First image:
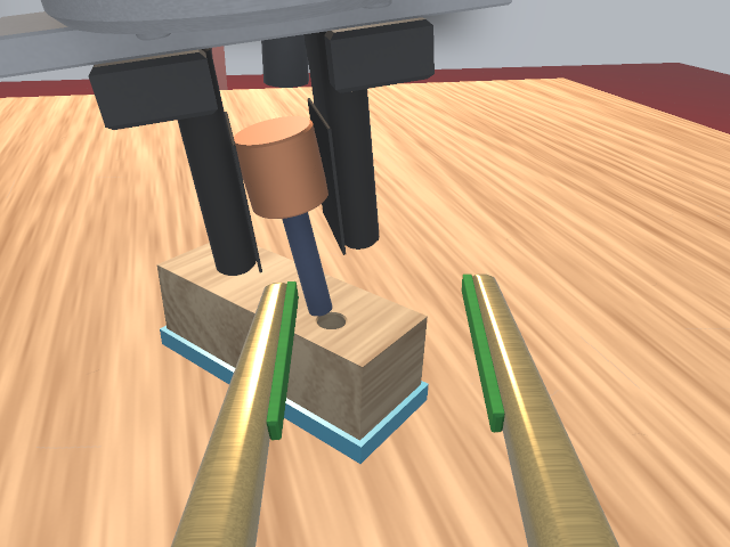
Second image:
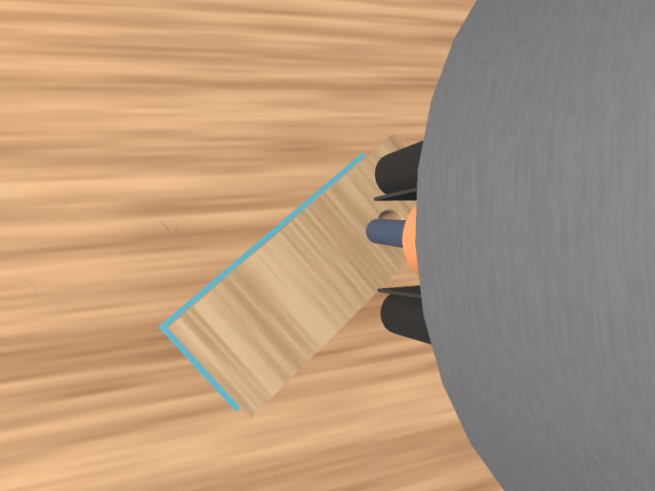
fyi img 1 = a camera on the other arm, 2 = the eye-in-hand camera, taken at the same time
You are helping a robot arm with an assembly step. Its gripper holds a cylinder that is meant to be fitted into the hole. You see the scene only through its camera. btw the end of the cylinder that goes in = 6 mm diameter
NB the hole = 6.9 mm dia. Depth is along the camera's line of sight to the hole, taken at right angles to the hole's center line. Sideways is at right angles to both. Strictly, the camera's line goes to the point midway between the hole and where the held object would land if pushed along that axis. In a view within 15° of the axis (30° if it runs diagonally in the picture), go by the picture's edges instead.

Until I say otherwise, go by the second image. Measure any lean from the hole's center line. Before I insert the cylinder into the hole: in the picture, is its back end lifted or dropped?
Dropped
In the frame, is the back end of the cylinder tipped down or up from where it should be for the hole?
down
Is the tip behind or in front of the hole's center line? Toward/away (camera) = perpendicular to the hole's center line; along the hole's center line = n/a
In front
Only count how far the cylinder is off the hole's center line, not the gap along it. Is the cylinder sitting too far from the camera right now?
No
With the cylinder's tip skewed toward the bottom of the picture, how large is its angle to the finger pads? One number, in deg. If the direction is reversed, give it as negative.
-5.1
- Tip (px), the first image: [320, 308]
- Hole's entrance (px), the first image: [331, 320]
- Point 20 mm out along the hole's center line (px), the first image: [331, 245]
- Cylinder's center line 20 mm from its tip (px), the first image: [301, 238]
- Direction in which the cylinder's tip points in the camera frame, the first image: [0.18, 0.84, 0.52]
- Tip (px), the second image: [377, 231]
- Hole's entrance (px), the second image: [391, 223]
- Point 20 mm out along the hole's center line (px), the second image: [432, 206]
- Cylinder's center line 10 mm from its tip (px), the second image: [395, 233]
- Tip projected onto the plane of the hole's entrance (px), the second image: [376, 231]
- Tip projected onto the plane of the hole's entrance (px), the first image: [320, 311]
